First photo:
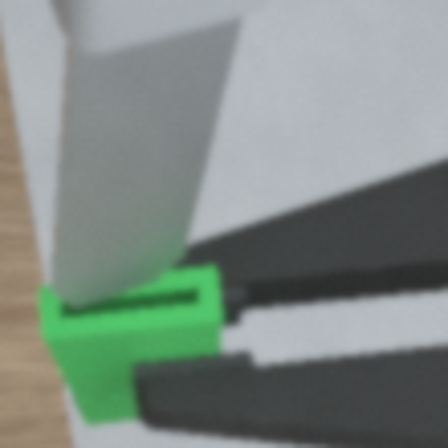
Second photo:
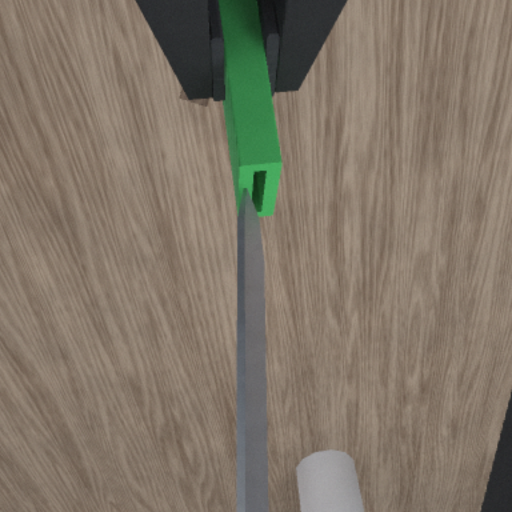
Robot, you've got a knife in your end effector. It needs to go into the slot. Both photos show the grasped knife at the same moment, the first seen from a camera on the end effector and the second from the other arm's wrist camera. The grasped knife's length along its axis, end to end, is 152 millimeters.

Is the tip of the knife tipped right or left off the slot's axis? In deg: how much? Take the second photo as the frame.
6° right
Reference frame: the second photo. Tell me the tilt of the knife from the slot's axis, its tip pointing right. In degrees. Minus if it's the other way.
6
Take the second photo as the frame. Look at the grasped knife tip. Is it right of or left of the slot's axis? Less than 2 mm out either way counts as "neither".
neither
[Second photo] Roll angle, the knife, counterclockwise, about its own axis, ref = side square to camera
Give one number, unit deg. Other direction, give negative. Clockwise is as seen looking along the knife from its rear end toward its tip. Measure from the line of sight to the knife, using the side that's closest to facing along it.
12
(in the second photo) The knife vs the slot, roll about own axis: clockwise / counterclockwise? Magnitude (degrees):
13° counterclockwise
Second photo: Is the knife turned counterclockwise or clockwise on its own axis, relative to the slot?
counterclockwise
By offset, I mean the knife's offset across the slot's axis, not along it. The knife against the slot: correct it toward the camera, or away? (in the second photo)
toward the camera
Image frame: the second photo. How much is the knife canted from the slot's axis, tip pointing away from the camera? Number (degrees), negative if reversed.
8
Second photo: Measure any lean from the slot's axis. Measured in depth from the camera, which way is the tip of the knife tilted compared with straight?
Away from the camera
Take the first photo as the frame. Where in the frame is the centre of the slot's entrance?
[129, 303]
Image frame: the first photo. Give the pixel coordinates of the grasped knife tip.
[114, 293]
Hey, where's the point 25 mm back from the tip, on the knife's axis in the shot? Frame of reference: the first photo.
[126, 216]
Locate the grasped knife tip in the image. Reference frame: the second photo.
[251, 203]
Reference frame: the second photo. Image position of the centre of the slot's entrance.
[258, 193]
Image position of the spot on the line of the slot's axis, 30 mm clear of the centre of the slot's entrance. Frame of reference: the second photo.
[280, 352]
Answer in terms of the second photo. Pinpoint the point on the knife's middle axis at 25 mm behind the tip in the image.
[252, 329]
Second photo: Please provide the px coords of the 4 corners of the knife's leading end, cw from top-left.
[243, 188], [246, 187], [258, 217], [255, 217]
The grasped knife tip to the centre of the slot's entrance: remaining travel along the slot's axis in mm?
1.0 mm
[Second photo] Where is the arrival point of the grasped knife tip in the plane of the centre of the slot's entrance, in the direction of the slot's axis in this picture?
[250, 198]
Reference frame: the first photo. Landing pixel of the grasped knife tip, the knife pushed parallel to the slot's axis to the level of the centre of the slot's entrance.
[114, 295]
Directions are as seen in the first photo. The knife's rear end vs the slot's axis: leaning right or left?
right
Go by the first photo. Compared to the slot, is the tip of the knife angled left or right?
Left.
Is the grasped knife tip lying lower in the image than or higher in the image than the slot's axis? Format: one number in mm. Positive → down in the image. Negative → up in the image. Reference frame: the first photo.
-1.0
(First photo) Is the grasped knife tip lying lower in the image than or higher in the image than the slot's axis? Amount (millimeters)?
1.0 mm higher
